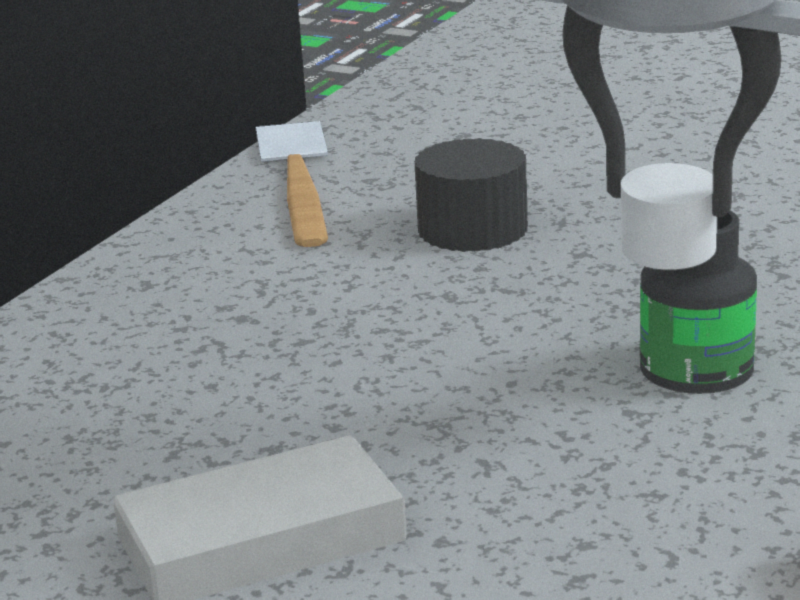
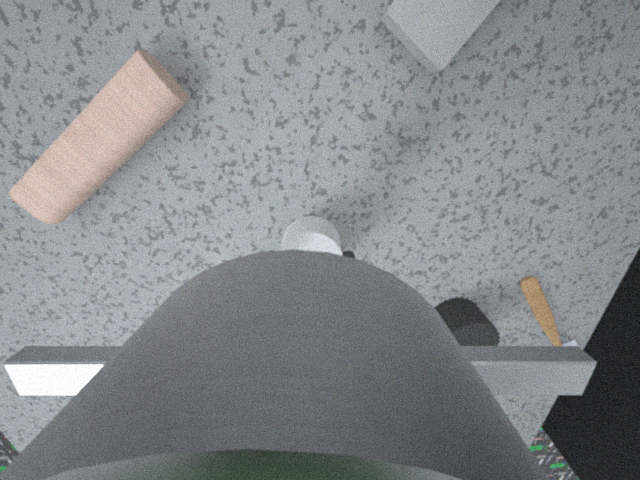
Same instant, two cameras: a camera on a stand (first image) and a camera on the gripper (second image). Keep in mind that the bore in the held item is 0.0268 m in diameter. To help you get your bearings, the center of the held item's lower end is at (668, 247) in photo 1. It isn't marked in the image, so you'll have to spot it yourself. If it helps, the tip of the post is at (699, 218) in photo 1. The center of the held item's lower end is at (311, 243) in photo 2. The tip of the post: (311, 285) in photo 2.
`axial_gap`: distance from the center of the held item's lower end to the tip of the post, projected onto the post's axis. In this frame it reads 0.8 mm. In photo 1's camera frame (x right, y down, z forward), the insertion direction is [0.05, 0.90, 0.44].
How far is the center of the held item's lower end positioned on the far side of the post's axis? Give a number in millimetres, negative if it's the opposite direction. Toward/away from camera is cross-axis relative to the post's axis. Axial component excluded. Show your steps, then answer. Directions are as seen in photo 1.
Photo 1: leading end at (668, 247), post at (699, 218)
Photo 2: leading end at (311, 243), post at (311, 285)
Let g be the gap along the axis, d the offset away from photo 1's camera, and s the offset to the right in photo 1
s ≈ -10.1 mm
In photo 1 it looks -9.6 mm out along the axis: 0.92 g + 0.4 d = -9.6
In photo 2 it looks -22.3 mm out along the axis: 0.57 g + 0.76 d + 0.3 s = -22.3
Solving: g = 0.9 mm, d = -26.0 mm
=> -26.0

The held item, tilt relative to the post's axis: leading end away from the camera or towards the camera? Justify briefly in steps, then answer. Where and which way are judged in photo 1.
Leading end at (668, 247)
20 mm back along its center line: (669, 191)
If it were straight, that would be at (668, 190)
The difference has a component of 1.2 px towards the camera
At about 1.22 px/mm, that's 1.2 / 1.22 = 1.0 mm
Its tail end leans asin(1.0 / 20) = 3° that way, so its leading end points away from the camera
=> Away
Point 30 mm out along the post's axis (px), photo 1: (701, 134)
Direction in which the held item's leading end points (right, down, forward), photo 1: [0.05, 0.88, 0.48]
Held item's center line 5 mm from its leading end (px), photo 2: (311, 246)
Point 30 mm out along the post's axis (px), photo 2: (311, 321)
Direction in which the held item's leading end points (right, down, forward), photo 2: [-0.01, -0.39, 0.92]
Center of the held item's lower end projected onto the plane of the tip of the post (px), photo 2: (311, 242)
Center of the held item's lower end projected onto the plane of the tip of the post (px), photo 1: (668, 250)
